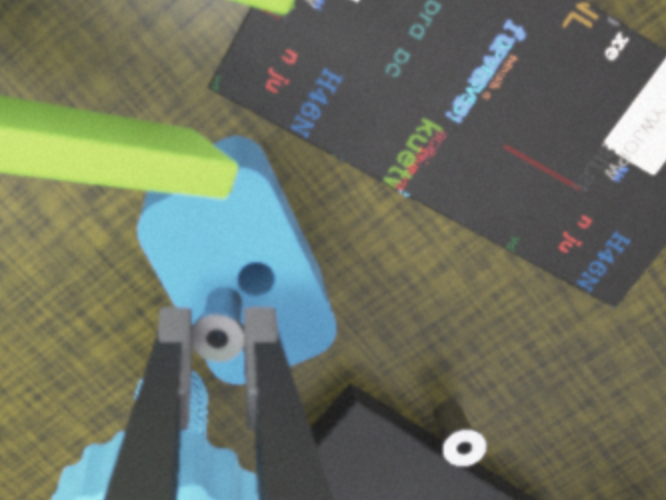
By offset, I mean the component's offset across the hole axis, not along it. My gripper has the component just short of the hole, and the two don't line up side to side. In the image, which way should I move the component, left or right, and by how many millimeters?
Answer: Right, 7 mm
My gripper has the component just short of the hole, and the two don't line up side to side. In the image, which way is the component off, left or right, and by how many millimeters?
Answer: Left, 7 mm
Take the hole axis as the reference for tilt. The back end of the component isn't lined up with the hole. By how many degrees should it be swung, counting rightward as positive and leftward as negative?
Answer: +6°
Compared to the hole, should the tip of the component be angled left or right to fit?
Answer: Left.
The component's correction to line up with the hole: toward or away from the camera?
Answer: Toward
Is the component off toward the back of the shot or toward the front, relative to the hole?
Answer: Toward the back
